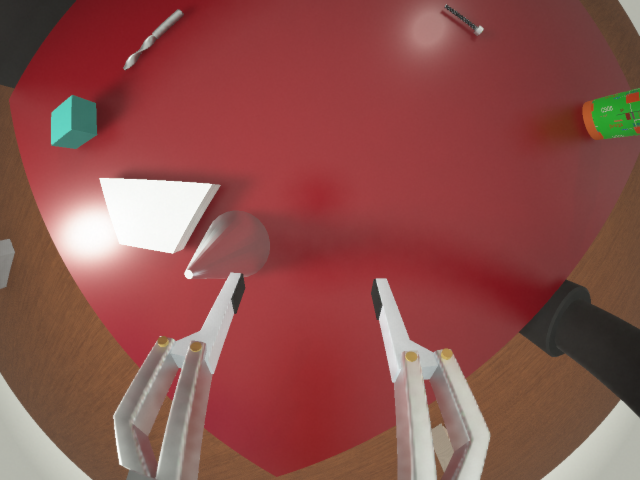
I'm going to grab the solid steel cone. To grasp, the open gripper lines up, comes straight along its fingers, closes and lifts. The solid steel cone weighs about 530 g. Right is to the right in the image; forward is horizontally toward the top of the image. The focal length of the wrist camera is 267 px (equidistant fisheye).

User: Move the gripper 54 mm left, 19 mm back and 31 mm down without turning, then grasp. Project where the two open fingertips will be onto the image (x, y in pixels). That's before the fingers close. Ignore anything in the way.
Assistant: [185, 290] and [277, 297]

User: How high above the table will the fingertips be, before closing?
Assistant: 37 mm

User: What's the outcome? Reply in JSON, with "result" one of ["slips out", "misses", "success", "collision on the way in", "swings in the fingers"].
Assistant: {"result": "misses"}

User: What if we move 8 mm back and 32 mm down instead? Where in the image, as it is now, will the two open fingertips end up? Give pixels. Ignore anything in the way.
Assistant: [258, 277] and [361, 281]

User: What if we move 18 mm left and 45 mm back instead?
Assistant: [223, 351] and [336, 359]

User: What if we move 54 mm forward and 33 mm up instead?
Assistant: [215, 171] and [393, 176]

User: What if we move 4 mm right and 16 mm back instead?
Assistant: [252, 308] and [376, 313]
